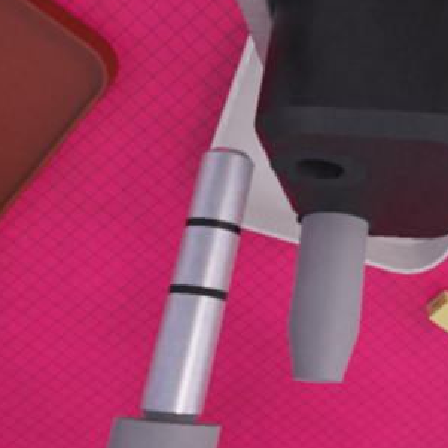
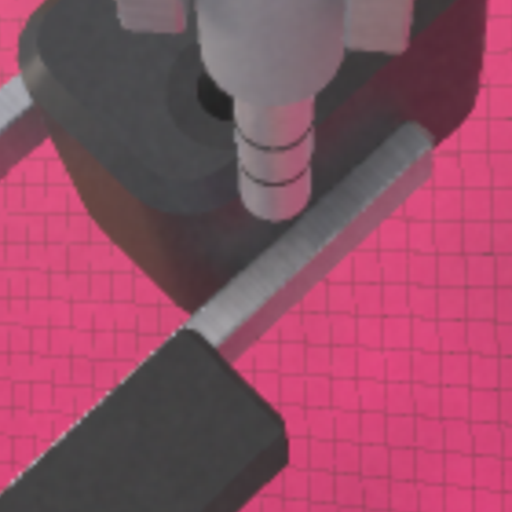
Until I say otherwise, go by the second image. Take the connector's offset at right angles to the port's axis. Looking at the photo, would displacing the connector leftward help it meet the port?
Yes
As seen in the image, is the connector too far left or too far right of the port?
Too far right
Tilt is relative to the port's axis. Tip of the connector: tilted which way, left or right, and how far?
4° to the left
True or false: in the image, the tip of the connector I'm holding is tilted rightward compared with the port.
False
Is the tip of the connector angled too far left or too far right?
Too far left
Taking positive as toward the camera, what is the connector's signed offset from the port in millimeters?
+11 mm
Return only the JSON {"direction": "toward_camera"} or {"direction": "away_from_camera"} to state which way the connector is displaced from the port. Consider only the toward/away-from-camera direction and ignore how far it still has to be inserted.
{"direction": "toward_camera"}
